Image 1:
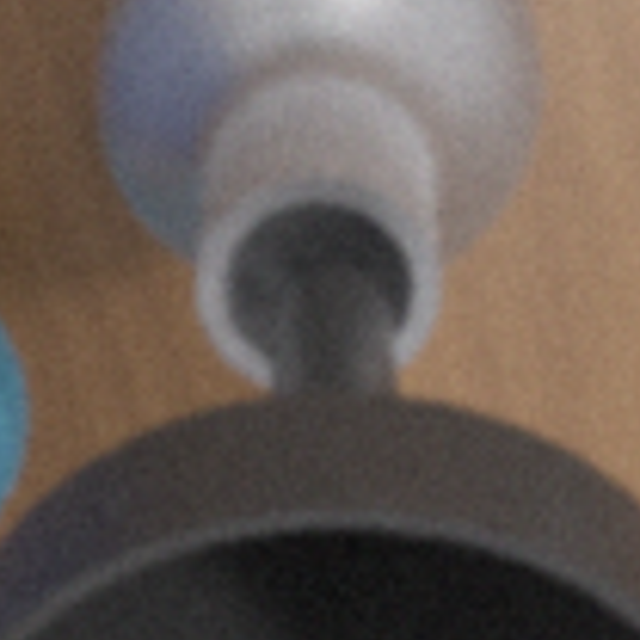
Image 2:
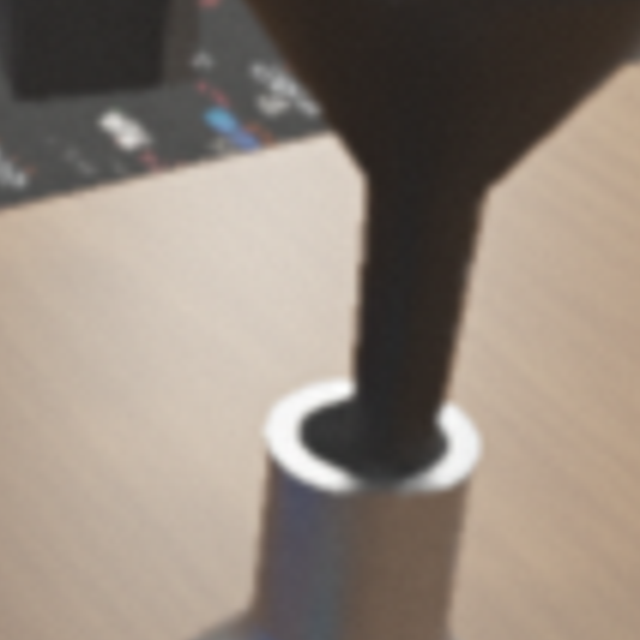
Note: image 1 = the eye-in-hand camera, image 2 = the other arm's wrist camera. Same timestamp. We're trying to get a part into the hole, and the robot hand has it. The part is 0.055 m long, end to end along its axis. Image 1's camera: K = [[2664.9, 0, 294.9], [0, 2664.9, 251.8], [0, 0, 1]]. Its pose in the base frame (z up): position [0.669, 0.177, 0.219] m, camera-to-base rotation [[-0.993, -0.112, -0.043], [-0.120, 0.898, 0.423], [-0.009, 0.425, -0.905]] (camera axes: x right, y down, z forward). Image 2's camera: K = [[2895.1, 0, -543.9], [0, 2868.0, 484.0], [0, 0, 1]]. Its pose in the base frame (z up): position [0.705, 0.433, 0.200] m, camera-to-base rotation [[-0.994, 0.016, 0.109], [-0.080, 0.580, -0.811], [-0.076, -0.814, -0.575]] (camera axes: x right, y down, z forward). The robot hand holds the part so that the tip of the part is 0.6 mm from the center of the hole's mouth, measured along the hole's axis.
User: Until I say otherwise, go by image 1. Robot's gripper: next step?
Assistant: Move the part 1 mm toward the camera. Then guide it straight in.
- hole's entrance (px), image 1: (318, 288)
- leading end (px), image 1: (334, 314)
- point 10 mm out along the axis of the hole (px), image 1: (318, 364)
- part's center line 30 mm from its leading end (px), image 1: (336, 576)
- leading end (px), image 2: (392, 440)
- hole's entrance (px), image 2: (372, 436)
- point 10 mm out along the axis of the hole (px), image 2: (386, 325)
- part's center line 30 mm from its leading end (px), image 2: (439, 86)
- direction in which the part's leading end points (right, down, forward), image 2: [0.08, 0.81, 0.58]
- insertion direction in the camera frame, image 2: [0.08, 0.81, 0.58]
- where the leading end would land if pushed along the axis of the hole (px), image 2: (391, 446)
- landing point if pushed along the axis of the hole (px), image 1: (334, 310)
